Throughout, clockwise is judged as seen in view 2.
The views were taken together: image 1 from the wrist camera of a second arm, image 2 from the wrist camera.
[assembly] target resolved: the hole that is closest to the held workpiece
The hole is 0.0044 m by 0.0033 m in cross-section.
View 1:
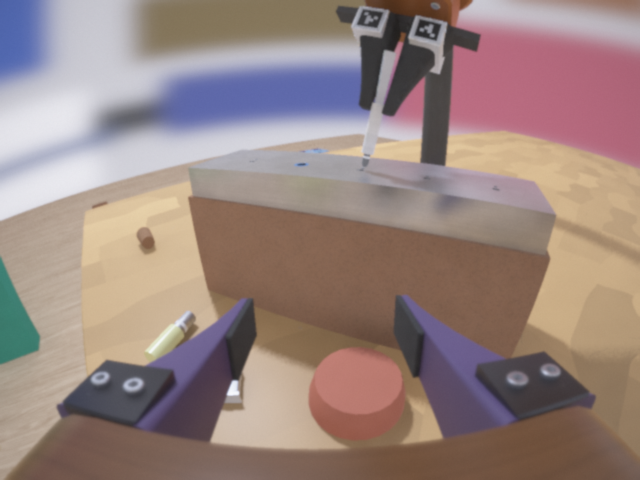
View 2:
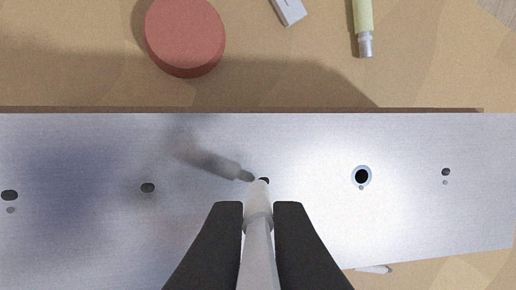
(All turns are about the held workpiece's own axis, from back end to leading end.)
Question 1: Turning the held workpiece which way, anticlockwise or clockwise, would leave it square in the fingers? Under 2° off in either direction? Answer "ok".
clockwise
